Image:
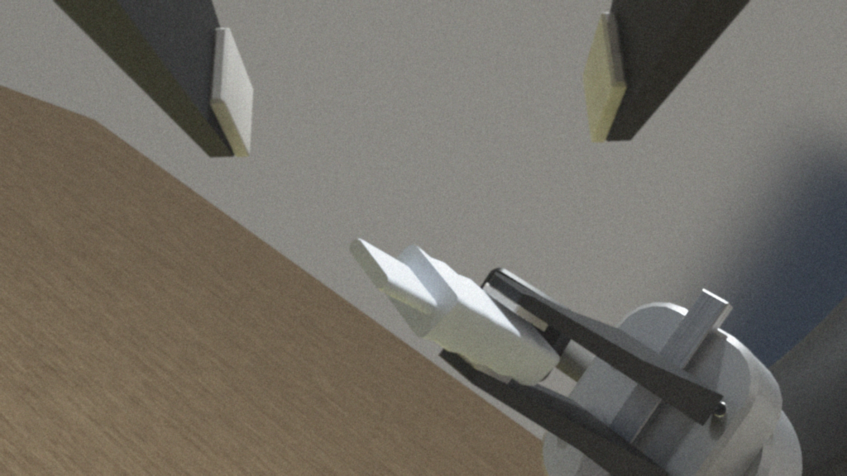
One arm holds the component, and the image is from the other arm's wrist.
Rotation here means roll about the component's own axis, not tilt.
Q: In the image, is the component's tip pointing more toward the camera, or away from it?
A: toward
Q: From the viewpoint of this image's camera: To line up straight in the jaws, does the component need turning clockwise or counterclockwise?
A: counterclockwise
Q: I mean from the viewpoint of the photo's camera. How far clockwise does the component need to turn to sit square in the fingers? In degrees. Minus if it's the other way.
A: -12
